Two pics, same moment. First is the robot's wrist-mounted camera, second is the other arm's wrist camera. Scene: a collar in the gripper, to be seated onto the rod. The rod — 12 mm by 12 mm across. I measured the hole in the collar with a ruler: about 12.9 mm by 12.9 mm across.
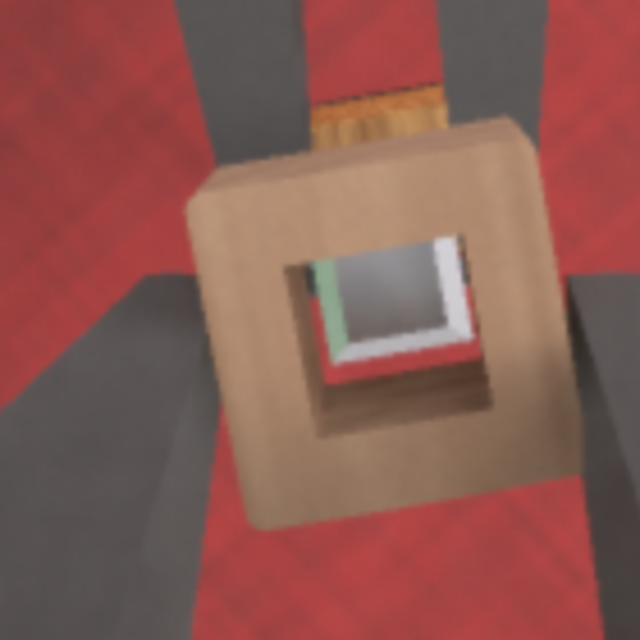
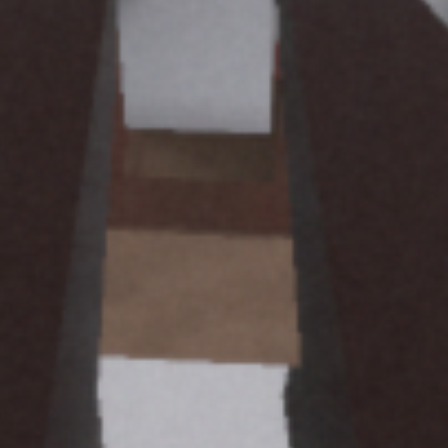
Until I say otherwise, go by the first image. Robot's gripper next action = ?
It's lined up and straight, so guide it straight on.
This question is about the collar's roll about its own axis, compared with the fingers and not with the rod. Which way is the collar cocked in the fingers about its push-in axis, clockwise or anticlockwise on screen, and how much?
anticlockwise, 10°
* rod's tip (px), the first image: (389, 286)
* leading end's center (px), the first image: (389, 294)
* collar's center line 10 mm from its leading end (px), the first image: (389, 318)
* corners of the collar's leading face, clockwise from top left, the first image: (207, 169), (516, 114), (569, 414), (266, 468)
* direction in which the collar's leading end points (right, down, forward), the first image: [-0.02, 0.01, 1.00]
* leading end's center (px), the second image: (204, 126)
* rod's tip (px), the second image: (203, 96)
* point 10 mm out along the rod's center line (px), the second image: (206, 175)
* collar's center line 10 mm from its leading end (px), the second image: (207, 202)
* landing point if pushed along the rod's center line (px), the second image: (203, 95)
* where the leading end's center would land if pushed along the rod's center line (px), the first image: (389, 286)
